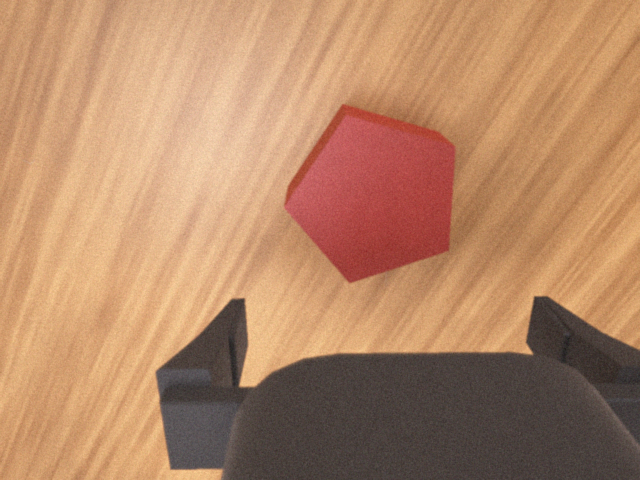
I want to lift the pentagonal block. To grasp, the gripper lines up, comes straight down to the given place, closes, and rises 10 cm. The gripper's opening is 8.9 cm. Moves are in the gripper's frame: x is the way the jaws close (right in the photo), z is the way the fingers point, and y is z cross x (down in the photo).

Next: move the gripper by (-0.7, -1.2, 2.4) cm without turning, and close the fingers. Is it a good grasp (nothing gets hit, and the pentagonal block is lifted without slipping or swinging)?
Yes.

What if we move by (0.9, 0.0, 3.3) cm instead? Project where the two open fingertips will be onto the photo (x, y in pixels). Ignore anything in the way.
(281, 274) and (518, 272)

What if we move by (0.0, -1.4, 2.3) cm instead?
(253, 251) and (510, 249)

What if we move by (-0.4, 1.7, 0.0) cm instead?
(239, 367) and (509, 365)
